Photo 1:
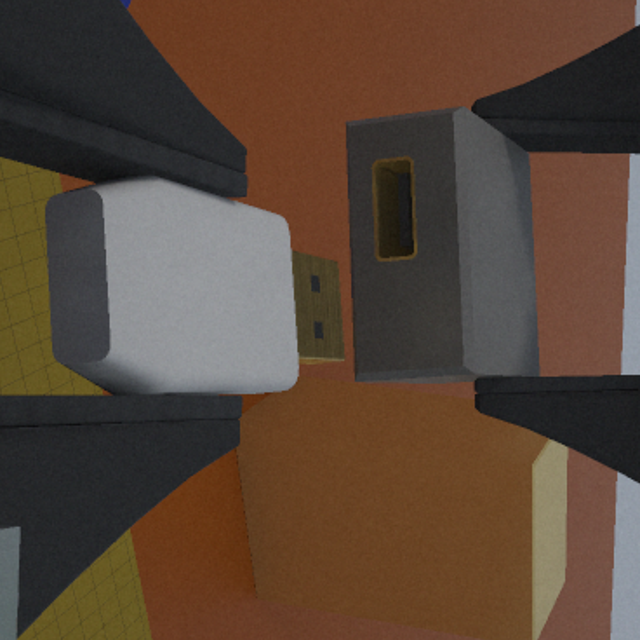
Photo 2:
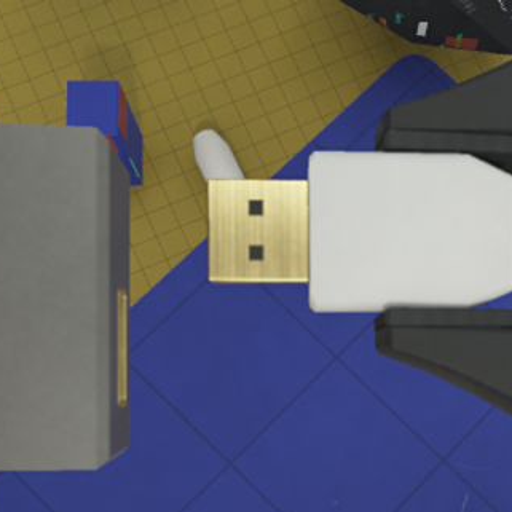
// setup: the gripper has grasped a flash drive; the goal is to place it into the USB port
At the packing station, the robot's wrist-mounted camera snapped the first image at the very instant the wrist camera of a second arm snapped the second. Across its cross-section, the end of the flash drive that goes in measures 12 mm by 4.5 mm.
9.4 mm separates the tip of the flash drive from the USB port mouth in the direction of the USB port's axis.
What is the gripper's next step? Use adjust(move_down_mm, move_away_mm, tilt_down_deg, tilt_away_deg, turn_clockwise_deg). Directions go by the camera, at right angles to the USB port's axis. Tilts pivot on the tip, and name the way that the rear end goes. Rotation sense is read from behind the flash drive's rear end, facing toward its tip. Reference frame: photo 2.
adjust(13.5, -5.8, 1, 2, 2)
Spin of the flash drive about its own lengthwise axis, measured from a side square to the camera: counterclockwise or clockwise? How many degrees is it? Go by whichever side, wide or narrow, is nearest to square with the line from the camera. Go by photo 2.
7° clockwise
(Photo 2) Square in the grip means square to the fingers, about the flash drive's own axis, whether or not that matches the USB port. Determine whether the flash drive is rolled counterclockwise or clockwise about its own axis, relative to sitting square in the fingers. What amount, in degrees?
5° counterclockwise
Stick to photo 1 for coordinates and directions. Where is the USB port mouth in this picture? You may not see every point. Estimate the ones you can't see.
(394, 209)
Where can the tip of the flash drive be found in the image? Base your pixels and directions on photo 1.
(325, 312)
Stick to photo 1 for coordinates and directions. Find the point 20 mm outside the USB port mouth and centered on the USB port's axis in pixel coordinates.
(302, 172)
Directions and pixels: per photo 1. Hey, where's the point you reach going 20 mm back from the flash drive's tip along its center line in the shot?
(216, 297)
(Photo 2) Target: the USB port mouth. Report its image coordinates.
(122, 347)
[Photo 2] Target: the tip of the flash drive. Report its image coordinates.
(209, 232)
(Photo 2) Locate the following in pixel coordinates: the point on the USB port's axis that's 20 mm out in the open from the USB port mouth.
(298, 348)
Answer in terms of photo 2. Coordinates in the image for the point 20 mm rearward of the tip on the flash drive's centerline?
(374, 234)
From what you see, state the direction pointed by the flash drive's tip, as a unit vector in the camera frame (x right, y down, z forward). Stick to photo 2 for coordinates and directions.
[-0.99, 0.01, -0.10]
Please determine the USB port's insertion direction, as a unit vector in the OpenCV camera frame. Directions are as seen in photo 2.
[-0.99, 0.00, -0.14]
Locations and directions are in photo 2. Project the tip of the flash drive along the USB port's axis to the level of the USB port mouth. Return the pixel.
(128, 230)
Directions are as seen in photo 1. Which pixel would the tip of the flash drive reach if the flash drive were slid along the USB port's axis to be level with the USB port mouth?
(366, 319)
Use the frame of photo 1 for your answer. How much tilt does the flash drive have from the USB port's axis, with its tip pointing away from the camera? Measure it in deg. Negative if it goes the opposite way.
+2
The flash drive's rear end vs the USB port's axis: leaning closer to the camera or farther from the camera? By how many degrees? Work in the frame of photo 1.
2° closer
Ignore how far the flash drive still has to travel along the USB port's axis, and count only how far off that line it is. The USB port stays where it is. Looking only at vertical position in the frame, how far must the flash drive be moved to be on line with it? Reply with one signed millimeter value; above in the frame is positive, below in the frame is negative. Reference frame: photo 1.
+14.7 mm
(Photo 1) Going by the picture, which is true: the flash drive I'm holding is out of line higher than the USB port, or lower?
lower
